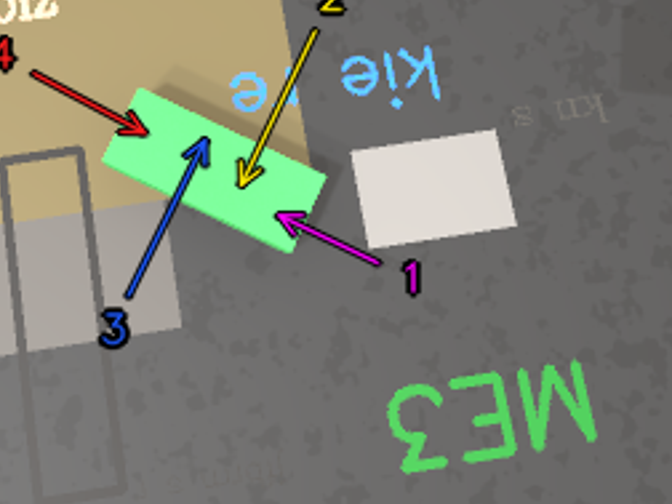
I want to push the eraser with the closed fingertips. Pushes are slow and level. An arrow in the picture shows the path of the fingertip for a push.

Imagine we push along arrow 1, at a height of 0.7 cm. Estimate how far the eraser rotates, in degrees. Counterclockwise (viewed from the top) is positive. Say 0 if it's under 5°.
0
